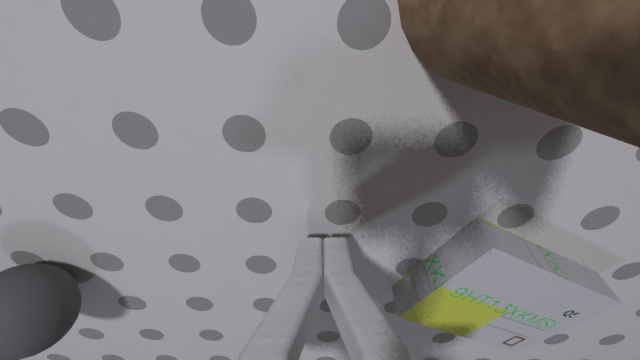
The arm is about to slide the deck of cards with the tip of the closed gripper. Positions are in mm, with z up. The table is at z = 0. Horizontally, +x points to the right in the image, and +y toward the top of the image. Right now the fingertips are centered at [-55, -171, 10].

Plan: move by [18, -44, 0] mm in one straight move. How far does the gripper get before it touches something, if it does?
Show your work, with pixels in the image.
Path of the gripper's tip: [323, 251] to [357, 306]
Height above the table: 10 mm to 10 mm
Nothing is in the way.
Answer: All the way

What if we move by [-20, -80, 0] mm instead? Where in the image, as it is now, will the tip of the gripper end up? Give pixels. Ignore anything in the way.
[286, 340]
